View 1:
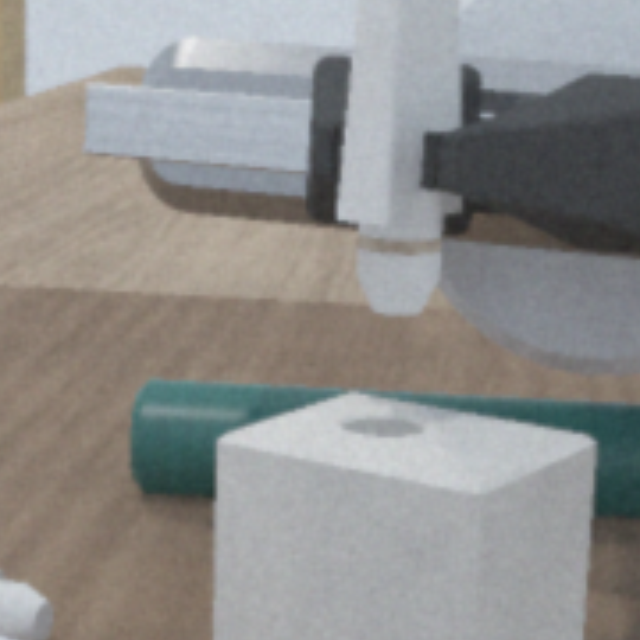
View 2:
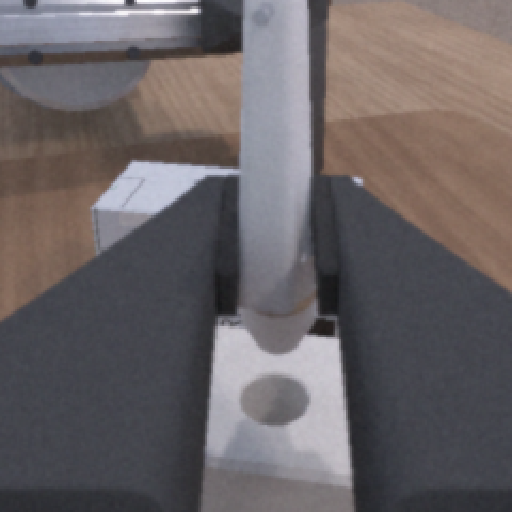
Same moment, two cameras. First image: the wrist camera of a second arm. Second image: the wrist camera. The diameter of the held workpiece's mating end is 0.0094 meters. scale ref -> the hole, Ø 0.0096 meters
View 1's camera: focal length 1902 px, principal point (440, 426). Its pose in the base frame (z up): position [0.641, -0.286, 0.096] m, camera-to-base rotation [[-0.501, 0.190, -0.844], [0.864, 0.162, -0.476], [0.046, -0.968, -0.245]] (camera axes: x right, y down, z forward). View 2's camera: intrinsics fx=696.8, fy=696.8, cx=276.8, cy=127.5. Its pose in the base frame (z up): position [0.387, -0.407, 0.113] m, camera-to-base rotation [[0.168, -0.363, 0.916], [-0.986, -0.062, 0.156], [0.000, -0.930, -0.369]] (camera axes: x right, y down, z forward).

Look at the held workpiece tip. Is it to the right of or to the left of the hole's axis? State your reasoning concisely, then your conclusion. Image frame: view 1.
Tip at (396, 310), hole at (384, 425)
Gap along the axis ≈ 12.6 mm
Pushed straight in, it lands at (392, 418)
Its miss has a component of 8.0 px right
Scale that way ≈ 8.73 px/mm
Offset = 8.0 / 8.73 = 0.9 mm
Answer: Right
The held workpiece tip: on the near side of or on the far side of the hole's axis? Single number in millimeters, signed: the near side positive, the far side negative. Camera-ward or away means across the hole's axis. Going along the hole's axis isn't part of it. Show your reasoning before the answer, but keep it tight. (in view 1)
View 1: tip at (396, 310), hole at (384, 425)
View 2: tip at (277, 340), hole at (274, 397)
Let g be the gap along the axis, d the offset away from view 1's camera, and s the offset to the right in view 1
s ≈ 0.9 mm
In view 1 it looks 13.1 mm out along the axis: 0.97 g + 0.25 d = 13.1
In view 2 it looks 6.8 mm out along the axis: 0.73 g - 0.63 d - 0.24 s = 6.8
Solving: g = 12.6 mm, d = 3.5 mm
Answer: -3.5
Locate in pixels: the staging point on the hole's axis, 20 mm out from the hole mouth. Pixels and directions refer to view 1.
(391, 251)
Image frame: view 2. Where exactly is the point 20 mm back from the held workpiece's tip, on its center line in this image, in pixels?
(277, 200)
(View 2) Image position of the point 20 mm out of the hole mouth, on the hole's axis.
(274, 274)
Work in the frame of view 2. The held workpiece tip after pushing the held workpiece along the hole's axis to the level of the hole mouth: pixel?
(277, 417)
